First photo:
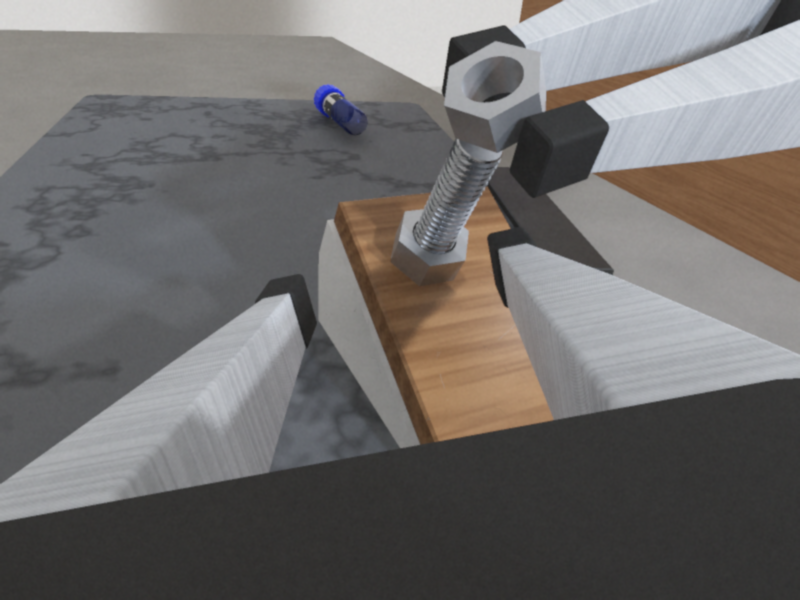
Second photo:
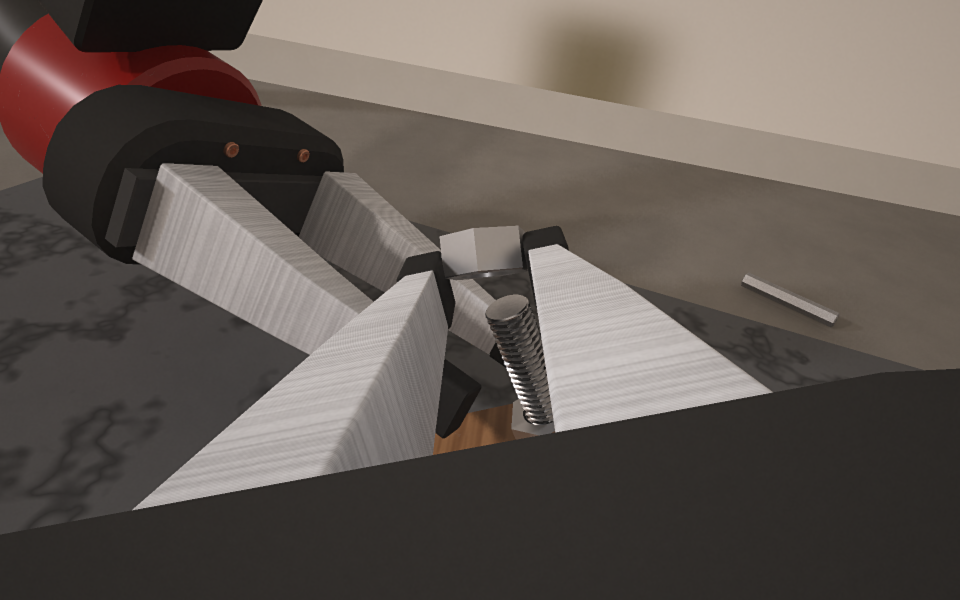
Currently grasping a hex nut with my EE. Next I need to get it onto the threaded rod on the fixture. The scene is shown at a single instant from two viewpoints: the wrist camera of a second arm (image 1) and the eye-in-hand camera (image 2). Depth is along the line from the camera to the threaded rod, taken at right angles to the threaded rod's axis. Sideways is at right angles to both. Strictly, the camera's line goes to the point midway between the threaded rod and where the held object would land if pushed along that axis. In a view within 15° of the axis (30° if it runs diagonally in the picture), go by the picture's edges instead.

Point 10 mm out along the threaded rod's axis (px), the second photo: (493, 273)
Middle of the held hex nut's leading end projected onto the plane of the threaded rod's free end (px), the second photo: (500, 308)
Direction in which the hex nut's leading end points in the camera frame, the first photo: [0.31, 0.46, 0.83]
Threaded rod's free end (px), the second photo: (506, 306)
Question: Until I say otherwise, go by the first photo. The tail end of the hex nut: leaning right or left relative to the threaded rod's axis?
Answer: Left
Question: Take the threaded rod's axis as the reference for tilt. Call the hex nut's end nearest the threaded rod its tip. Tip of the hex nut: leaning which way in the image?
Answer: Right
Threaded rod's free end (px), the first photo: (480, 143)
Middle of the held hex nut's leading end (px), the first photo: (500, 114)
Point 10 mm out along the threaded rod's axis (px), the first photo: (497, 110)
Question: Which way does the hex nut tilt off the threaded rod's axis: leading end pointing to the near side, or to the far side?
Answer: Far side
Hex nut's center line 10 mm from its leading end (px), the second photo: (483, 234)
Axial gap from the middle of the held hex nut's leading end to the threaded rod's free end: 10.1 mm
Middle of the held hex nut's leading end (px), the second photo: (487, 274)
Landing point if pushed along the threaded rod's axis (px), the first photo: (483, 148)
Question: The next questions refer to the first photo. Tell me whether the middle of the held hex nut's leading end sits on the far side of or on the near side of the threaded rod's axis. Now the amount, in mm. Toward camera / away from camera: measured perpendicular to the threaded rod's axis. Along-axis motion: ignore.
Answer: Near side, 1.1 mm
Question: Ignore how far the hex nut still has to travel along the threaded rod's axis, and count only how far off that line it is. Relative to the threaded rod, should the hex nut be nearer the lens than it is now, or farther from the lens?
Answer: Farther
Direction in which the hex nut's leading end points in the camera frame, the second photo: [0.11, 0.99, -0.05]
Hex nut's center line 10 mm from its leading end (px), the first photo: (492, 79)
